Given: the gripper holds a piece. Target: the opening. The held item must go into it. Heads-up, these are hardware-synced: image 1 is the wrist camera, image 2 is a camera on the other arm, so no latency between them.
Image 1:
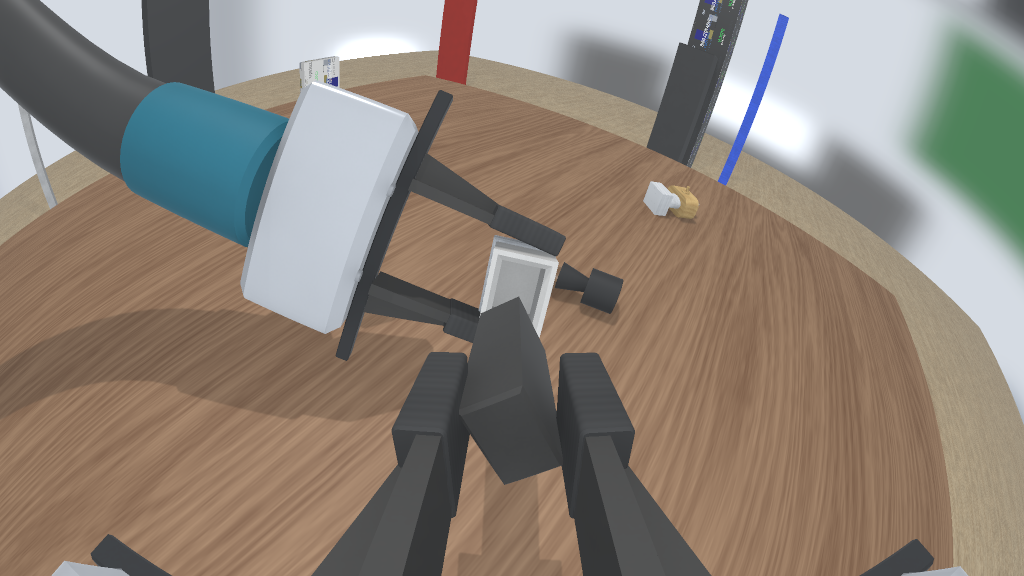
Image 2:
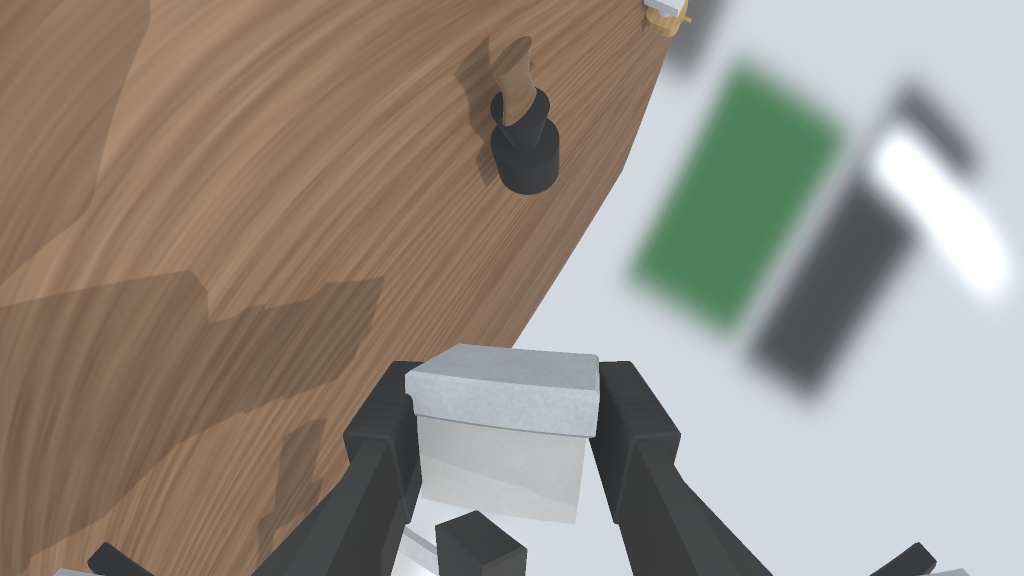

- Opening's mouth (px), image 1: [517, 296]
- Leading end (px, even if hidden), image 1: [513, 331]
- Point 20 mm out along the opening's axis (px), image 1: [517, 313]
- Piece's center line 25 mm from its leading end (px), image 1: [513, 364]
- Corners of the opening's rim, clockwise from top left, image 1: [502, 260], [546, 270], [531, 329], [489, 321]
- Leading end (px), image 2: [479, 535]
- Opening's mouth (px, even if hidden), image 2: [508, 482]
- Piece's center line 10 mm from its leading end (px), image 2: [479, 561]
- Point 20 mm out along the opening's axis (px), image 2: [506, 544]
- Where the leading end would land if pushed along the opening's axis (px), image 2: [479, 477]
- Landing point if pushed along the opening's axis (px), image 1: [513, 313]
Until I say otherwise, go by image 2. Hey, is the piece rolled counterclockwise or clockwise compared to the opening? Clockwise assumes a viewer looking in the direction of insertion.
Counterclockwise
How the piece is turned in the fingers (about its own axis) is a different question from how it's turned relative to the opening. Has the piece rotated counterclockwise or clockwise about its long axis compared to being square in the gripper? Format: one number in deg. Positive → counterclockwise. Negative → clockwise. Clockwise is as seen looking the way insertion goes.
25
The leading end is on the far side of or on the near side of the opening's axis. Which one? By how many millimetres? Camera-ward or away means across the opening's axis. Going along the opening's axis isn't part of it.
2.0 mm to the far side
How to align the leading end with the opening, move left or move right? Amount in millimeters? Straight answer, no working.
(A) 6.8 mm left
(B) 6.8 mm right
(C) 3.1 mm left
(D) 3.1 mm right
B
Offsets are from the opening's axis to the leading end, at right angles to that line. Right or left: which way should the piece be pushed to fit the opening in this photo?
It should be pushed to the right.
